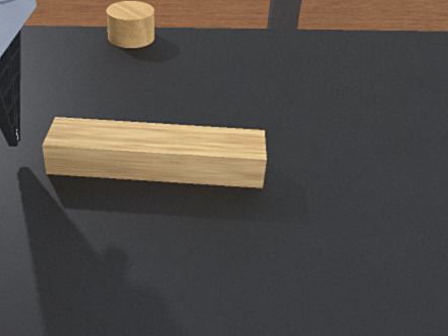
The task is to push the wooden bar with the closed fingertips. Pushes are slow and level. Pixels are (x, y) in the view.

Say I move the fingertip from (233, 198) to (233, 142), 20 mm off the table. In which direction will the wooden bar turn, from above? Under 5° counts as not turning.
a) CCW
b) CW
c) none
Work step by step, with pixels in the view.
In the view, it goes mostly up.
The center of mass is at (156, 151). Projected to the push's height, it's at (156, 143).
The push's line passes right of the center of mass.
Pushing up, right of the center of mass, turns it counterclockwise.
Answer: a
